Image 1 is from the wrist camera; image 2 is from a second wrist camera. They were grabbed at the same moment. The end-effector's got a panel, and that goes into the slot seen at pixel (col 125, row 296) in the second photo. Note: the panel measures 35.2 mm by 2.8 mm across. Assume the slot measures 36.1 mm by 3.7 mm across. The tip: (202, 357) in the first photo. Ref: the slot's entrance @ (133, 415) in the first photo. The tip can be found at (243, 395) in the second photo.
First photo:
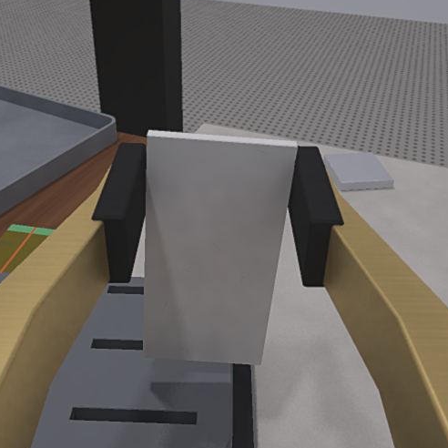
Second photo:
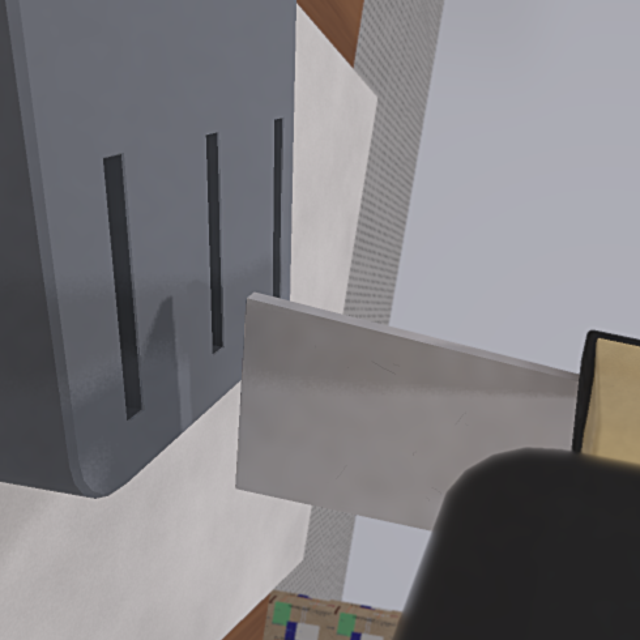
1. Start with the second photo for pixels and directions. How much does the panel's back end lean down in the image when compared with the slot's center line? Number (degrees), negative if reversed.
2

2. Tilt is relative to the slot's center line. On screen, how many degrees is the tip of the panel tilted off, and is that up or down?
2°, up

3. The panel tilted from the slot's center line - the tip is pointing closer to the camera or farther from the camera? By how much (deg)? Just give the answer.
3° closer

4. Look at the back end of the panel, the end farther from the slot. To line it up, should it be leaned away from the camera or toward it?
Toward it

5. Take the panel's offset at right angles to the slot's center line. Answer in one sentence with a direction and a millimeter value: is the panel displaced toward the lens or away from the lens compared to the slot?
It is displaced 20.0 mm away from the lens.

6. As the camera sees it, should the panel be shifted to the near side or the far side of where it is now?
the near side

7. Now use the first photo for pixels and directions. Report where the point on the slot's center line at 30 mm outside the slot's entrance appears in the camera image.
(126, 342)

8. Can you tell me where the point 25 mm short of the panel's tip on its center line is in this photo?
(207, 294)

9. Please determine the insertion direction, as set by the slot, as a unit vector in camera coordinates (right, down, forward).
[-0.01, 0.89, 0.46]

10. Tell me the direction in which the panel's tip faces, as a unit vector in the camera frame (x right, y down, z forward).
[-0.08, 0.89, 0.44]

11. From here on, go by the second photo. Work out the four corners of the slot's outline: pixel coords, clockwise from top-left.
(104, 158), (123, 154), (143, 409), (128, 421)

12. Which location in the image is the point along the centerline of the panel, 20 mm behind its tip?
(369, 425)

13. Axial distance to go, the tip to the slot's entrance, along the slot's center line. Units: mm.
9.5 mm

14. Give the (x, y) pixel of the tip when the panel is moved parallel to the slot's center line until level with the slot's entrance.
(182, 384)

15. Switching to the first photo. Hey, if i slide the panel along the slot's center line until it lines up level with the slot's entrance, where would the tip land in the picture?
(202, 378)
